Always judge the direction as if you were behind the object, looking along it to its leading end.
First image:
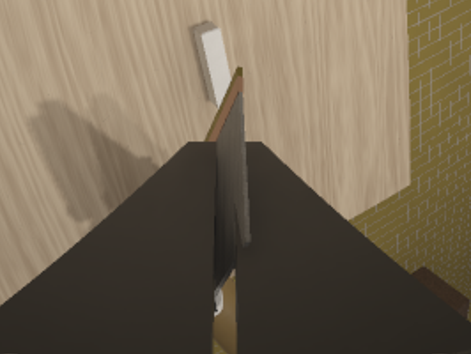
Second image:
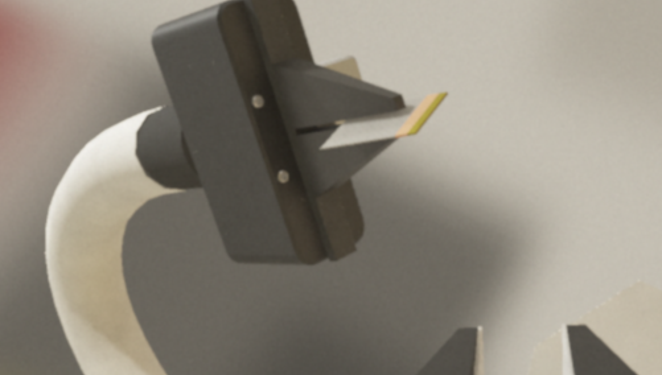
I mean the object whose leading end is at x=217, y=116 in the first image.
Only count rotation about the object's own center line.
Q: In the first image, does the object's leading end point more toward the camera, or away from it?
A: away
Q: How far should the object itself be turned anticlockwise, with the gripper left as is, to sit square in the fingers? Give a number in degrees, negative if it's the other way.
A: +20
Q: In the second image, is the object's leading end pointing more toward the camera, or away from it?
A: toward
